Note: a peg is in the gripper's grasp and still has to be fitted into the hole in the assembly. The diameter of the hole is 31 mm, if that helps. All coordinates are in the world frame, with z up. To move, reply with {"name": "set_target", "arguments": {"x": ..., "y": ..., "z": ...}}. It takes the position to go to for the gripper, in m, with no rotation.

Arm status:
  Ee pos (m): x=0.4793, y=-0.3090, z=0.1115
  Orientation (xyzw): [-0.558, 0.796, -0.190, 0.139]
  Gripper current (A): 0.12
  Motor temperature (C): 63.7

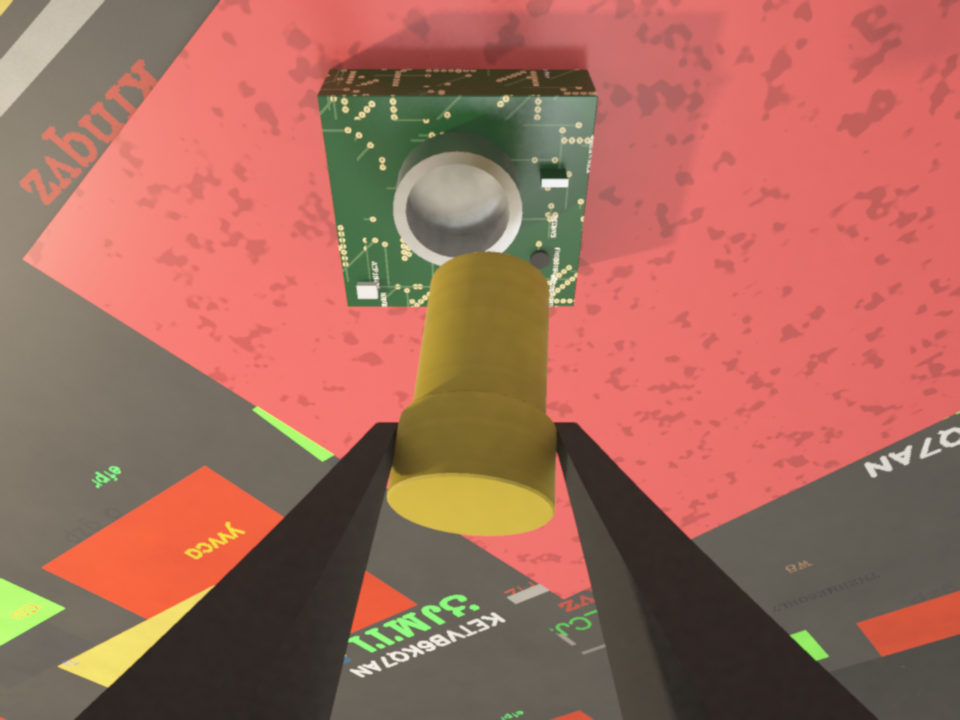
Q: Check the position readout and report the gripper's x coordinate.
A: 0.4793
